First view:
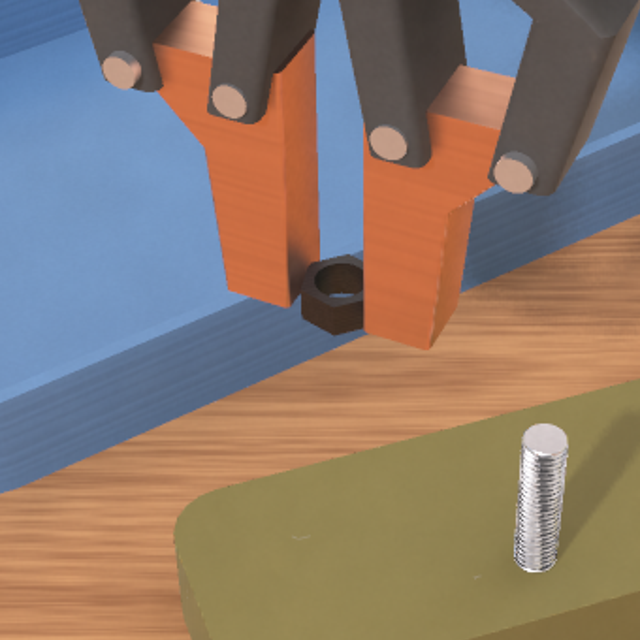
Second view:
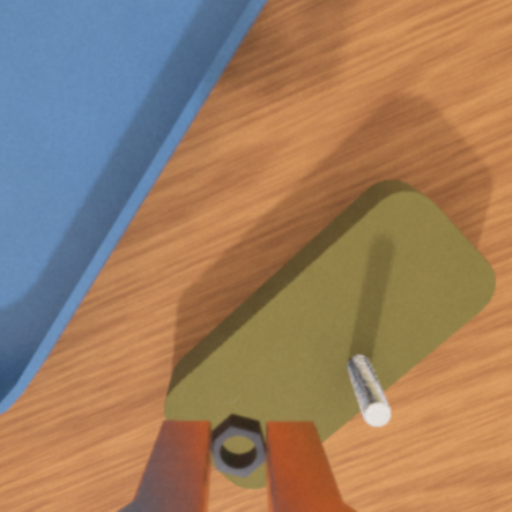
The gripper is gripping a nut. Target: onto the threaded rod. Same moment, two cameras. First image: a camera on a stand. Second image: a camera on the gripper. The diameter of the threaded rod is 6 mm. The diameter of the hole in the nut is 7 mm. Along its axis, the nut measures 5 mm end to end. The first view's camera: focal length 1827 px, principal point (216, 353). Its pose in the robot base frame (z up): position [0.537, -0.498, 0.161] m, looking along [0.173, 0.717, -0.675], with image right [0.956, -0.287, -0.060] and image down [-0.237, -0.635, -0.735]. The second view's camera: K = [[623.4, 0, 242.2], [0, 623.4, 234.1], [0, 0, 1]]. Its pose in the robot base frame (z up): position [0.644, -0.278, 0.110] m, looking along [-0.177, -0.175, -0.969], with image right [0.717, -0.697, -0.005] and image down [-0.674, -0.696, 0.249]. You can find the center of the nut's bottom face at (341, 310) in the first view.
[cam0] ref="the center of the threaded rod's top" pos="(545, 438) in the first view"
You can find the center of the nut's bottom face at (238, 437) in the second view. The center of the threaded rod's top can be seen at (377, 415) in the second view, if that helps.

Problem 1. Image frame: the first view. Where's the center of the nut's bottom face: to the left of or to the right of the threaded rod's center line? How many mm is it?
27 mm left
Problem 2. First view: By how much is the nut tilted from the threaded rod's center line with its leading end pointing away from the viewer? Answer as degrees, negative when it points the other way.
-1
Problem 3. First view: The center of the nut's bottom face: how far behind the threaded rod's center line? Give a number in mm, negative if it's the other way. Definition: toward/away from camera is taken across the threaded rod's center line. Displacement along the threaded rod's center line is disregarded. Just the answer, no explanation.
12
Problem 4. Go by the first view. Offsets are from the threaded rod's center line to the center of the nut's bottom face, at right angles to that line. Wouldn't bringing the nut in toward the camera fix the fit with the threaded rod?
Yes
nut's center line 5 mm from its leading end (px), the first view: (341, 280)
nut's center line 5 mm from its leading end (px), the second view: (238, 452)
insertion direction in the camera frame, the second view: [0.01, -0.25, 0.97]
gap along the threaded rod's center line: 11 mm
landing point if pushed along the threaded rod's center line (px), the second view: (239, 409)
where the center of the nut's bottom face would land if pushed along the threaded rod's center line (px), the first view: (342, 369)
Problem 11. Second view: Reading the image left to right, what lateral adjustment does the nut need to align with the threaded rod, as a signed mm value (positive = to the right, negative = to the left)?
+28 mm
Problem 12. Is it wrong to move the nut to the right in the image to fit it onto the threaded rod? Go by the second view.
No
